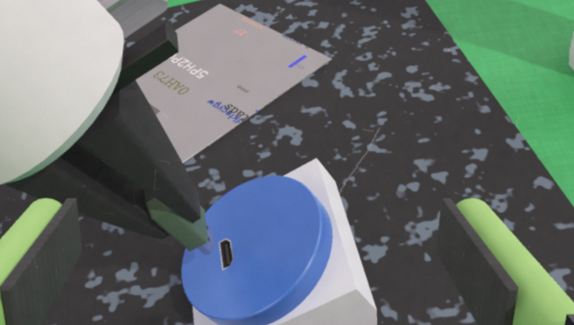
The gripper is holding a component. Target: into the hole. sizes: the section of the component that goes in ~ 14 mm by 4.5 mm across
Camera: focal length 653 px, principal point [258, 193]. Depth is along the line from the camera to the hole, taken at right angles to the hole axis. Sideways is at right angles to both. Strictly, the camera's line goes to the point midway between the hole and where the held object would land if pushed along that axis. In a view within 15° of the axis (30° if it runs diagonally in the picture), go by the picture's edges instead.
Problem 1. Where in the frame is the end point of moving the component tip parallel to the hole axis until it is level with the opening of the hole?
[220, 250]

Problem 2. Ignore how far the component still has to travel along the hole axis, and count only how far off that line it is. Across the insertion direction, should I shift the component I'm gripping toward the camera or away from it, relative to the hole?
I should shift it toward the camera.

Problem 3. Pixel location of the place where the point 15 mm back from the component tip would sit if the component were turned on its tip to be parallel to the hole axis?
[188, 222]

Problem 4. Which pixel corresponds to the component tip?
[209, 240]

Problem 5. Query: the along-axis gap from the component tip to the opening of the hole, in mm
8.4 mm

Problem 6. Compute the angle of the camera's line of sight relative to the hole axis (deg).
47 degrees

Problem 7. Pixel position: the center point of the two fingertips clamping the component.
[181, 217]

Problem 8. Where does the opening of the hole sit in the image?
[226, 253]
